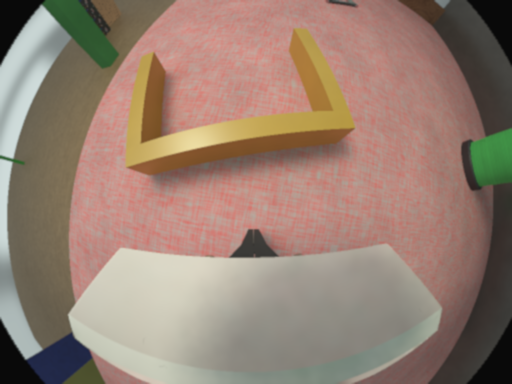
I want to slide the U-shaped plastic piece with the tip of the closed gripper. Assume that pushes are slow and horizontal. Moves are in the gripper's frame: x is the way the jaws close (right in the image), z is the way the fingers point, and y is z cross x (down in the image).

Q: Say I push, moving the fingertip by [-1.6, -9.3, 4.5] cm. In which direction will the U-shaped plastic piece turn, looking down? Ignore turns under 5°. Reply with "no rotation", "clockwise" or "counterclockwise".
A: no rotation
